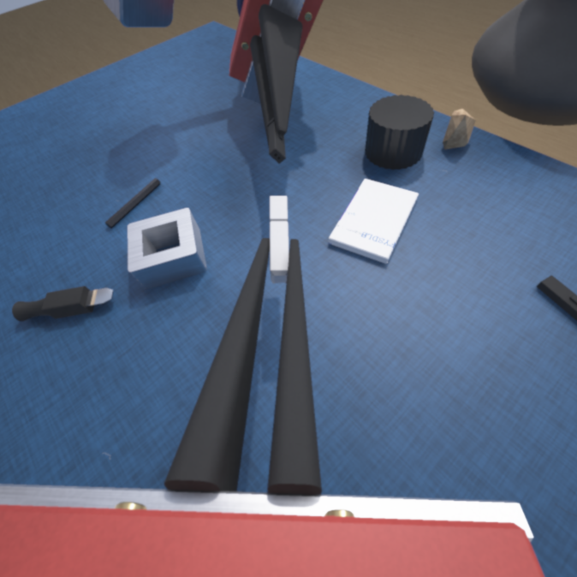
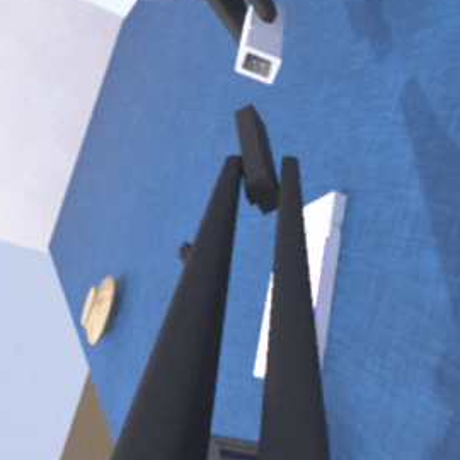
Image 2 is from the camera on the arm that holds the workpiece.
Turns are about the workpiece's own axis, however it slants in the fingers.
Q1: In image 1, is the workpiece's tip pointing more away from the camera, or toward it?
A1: toward

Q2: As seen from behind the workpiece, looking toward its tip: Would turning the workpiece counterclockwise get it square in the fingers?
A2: no
